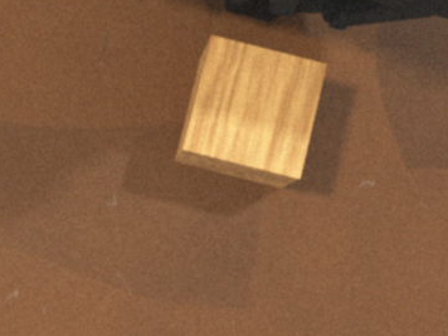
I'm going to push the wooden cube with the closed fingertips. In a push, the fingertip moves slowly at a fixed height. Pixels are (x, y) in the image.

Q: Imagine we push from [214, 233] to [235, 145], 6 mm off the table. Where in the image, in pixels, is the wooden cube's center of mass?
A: [247, 114]

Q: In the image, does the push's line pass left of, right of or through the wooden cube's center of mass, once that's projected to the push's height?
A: Through it

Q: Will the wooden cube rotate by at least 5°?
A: No.
